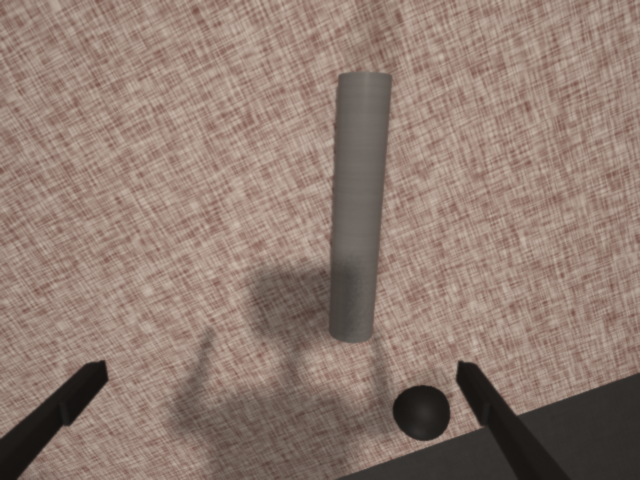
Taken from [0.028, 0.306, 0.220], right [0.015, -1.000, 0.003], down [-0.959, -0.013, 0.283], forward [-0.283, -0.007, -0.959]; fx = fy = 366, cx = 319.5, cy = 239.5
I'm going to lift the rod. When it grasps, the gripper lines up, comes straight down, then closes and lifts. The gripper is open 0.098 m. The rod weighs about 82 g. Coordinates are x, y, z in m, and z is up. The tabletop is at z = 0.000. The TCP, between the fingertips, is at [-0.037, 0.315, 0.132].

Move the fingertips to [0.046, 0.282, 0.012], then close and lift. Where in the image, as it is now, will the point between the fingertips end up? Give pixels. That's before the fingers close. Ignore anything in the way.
[363, 97]

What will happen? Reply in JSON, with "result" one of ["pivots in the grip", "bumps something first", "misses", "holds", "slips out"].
{"result": "holds"}

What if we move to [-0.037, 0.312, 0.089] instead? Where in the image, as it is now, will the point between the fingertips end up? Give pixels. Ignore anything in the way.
[300, 302]

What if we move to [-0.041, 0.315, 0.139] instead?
[279, 402]

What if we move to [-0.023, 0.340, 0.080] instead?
[233, 260]

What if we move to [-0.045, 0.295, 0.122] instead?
[349, 373]
